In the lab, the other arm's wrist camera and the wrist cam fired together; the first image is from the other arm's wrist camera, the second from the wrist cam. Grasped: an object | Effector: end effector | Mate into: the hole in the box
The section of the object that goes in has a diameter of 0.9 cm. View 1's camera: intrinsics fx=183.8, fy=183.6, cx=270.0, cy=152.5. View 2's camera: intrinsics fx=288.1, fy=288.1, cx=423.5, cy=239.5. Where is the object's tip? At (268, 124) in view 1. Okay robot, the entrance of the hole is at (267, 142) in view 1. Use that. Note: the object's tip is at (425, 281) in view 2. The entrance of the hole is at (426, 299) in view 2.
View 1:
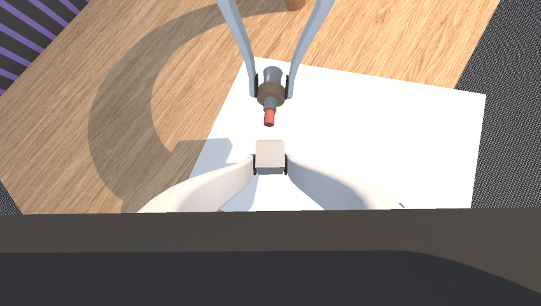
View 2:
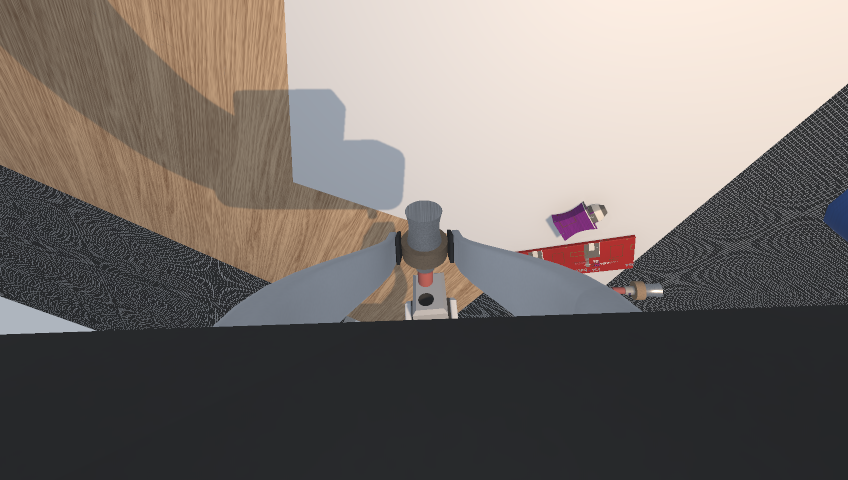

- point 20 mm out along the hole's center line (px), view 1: (267, 120)
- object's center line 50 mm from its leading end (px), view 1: (272, 75)
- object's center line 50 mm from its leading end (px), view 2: (423, 215)
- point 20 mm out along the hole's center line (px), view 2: (422, 279)
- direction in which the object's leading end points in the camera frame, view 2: [0.02, 0.75, 0.66]
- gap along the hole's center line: 17 mm
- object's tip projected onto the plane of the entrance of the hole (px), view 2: (428, 298)
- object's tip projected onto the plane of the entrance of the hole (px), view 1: (269, 143)
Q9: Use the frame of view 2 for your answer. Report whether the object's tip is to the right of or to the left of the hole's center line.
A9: right
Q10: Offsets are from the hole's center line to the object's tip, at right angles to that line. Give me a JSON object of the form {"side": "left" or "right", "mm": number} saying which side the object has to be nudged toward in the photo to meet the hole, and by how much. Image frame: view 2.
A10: {"side": "left", "mm": 1}
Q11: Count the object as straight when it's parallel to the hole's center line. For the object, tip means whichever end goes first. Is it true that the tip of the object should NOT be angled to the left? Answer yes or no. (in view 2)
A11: yes
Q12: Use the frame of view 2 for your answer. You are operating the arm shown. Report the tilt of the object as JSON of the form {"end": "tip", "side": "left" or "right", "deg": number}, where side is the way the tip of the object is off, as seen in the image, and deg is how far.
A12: {"end": "tip", "side": "left", "deg": 5}
